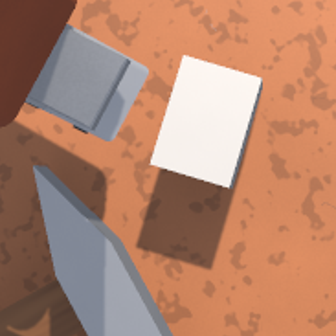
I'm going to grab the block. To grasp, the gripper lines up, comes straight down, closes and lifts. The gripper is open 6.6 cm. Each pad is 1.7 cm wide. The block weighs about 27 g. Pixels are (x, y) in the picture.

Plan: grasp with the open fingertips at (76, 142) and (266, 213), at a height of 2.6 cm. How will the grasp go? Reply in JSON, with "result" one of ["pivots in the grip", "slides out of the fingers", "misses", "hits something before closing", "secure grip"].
{"result": "secure grip"}
